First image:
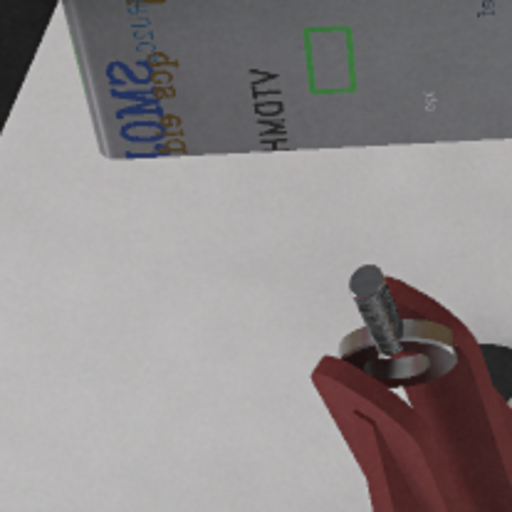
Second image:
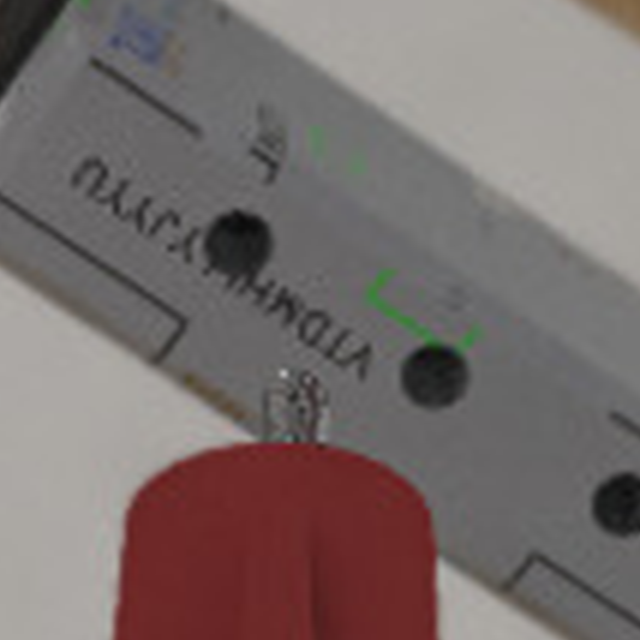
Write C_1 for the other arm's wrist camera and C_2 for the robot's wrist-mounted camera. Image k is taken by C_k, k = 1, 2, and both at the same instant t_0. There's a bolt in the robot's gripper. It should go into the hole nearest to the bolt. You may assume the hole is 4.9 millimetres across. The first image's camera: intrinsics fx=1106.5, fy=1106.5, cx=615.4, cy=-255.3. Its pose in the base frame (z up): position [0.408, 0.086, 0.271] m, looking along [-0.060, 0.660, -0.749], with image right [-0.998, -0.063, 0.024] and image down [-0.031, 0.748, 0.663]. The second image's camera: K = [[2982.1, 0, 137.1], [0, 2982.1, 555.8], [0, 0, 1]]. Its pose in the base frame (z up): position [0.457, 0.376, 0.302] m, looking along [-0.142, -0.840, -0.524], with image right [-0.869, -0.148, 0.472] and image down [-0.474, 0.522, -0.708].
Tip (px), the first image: (365, 281)
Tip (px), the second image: (295, 394)
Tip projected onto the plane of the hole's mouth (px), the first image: (351, 112)
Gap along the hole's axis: 27.0 mm
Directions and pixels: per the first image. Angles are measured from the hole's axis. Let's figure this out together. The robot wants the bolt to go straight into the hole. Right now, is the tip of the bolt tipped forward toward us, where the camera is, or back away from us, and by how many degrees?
Forward toward us, 9 degrees.
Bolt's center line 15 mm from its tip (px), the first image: (389, 335)
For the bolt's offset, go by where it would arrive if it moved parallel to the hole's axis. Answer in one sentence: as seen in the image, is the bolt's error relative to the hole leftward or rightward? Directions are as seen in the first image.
Its error is rightward.
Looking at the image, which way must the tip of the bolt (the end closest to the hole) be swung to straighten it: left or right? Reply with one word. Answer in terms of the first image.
right
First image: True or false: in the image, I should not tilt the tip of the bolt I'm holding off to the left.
True
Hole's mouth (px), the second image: (238, 244)
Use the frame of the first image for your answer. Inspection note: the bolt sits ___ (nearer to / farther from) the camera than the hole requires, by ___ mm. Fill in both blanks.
Nearer to, 1.3 mm
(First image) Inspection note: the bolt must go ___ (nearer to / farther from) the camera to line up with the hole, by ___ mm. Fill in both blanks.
Farther from, 1.3 mm
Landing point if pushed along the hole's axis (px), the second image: (295, 272)
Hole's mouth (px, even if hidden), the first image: (306, 109)
